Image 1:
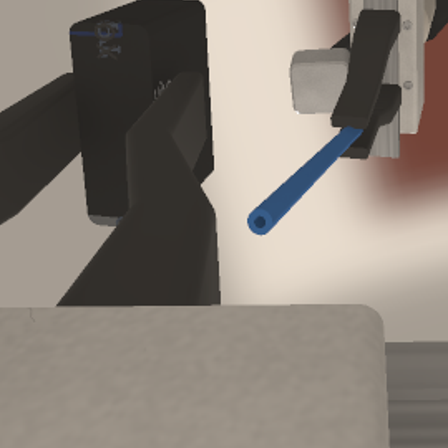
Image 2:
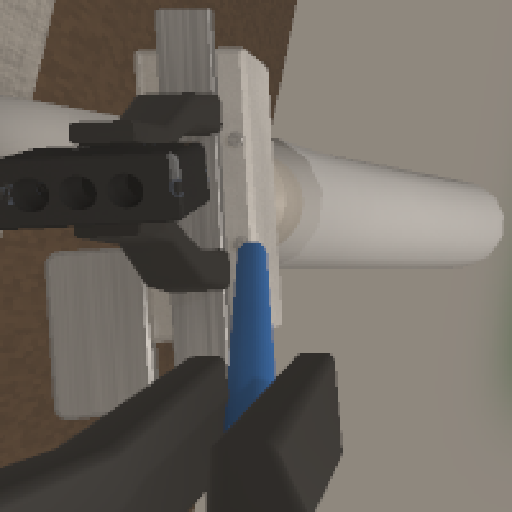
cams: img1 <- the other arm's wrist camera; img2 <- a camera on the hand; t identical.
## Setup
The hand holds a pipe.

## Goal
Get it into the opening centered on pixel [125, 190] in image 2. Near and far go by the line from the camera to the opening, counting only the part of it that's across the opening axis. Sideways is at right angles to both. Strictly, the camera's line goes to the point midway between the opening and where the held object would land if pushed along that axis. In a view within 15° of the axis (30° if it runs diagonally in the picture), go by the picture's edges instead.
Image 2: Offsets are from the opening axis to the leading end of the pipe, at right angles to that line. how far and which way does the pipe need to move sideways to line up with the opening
28 mm left
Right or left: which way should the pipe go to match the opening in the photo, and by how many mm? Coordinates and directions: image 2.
Left, 28 mm
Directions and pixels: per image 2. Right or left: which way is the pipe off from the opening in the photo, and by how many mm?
Right, 28 mm
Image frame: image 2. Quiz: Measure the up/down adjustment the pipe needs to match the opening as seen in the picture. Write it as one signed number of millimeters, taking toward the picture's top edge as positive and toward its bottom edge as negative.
+14 mm
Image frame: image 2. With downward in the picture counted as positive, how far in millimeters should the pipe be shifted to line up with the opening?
-14 mm
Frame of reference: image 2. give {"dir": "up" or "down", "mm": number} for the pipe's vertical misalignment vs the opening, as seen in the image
{"dir": "down", "mm": 14}
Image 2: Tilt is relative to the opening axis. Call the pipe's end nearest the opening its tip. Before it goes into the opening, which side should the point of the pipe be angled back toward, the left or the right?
It should be angled back toward the right.
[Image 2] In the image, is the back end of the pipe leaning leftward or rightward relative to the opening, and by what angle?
Rightward, 11°
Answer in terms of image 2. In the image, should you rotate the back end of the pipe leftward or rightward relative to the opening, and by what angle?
Leftward, 11°
